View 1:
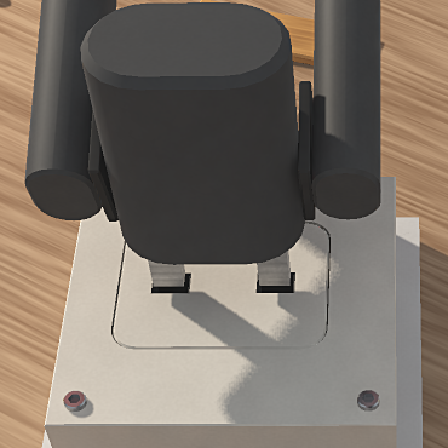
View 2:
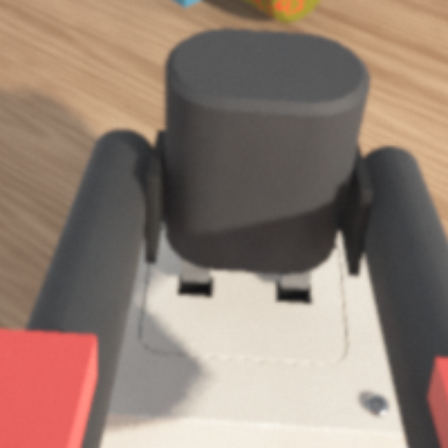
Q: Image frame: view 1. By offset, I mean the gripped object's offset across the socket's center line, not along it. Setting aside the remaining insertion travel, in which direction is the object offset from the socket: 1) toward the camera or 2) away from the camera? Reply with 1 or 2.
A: 1
